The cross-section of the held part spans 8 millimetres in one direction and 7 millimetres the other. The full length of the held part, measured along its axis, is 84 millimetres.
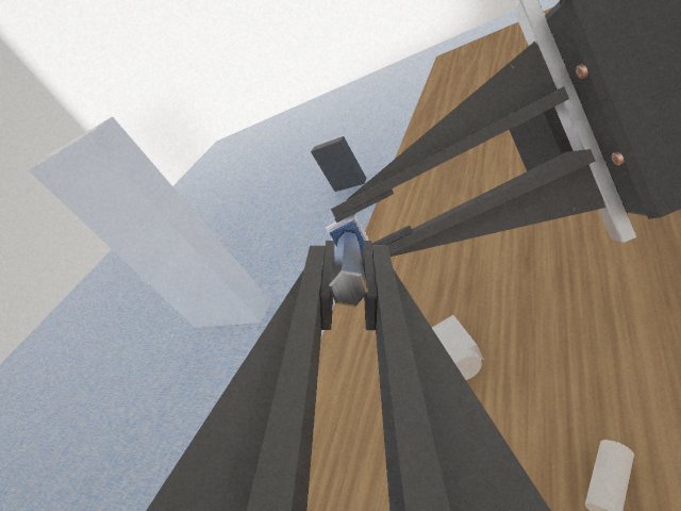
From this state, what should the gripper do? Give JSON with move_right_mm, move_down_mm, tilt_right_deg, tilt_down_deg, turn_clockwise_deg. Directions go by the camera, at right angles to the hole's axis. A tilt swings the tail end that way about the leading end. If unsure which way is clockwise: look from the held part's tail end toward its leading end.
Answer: {"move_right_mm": 0.0, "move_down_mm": 0.0, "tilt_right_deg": 0, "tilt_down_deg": 0, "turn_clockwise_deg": -7}
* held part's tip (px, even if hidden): [348, 240]
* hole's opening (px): [348, 240]
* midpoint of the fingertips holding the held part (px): [348, 255]
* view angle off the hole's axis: 6.5°
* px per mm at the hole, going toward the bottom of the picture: 2.5
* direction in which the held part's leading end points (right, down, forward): [0.02, -0.15, 0.99]
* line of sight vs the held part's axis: 6.6°
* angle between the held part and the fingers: 19.8°

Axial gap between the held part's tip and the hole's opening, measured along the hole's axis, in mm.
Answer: Can't tell exactly from nearly end-on: probably 0 to 12 mm. A side view would settle it.
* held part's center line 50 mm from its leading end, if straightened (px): [348, 261]
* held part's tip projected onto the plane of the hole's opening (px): [348, 240]
